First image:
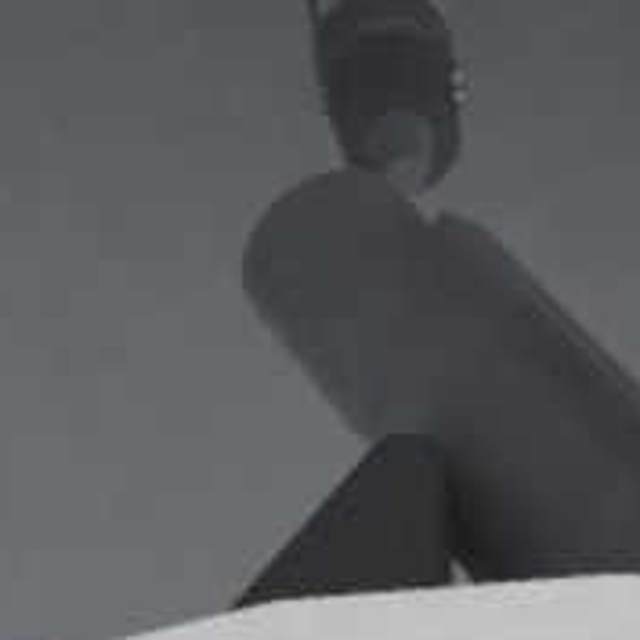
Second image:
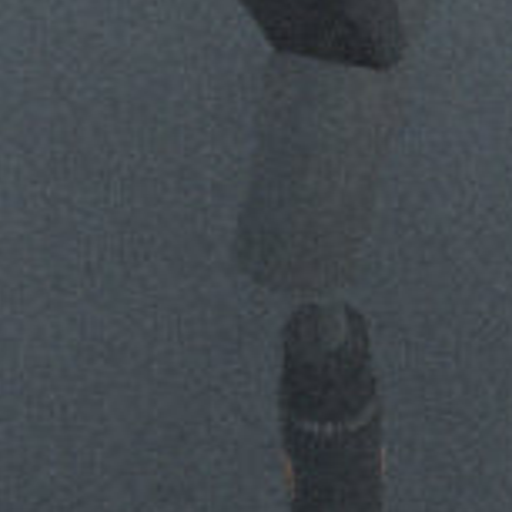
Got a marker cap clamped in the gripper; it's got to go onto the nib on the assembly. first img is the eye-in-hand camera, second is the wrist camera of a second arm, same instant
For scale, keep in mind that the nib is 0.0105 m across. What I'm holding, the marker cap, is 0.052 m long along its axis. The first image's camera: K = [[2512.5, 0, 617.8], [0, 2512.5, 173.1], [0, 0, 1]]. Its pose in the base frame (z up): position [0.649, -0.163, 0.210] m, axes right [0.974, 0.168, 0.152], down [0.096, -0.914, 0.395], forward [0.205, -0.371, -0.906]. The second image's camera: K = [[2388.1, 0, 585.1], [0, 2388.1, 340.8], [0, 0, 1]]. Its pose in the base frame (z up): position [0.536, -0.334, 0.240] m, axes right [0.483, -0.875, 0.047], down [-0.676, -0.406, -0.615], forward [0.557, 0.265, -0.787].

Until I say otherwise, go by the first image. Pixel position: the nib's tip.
(407, 175)

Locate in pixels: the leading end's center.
(327, 250)

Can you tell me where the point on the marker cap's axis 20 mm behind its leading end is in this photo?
(455, 396)

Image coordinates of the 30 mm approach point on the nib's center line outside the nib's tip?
(442, 356)

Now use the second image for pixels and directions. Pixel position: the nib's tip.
(322, 293)

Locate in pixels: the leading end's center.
(292, 262)

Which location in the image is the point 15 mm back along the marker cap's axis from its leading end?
(324, 141)

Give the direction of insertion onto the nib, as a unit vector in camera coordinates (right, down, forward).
[-0.05, 0.61, 0.79]

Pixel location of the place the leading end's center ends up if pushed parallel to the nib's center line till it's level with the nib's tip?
(298, 337)

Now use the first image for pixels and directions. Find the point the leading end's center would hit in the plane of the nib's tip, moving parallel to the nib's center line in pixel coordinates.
(319, 179)

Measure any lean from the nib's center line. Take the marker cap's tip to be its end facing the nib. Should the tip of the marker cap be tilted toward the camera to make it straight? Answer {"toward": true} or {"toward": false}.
{"toward": false}

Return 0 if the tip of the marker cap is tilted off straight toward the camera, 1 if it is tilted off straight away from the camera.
0

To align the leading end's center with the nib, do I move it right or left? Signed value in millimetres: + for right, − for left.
6.6

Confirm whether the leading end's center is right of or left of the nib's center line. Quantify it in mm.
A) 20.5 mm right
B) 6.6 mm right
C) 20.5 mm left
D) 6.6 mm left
D

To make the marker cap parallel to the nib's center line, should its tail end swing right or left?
Left

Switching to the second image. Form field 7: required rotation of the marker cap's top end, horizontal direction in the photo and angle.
Left, 16°

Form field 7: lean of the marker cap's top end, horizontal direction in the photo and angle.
Right, 16°
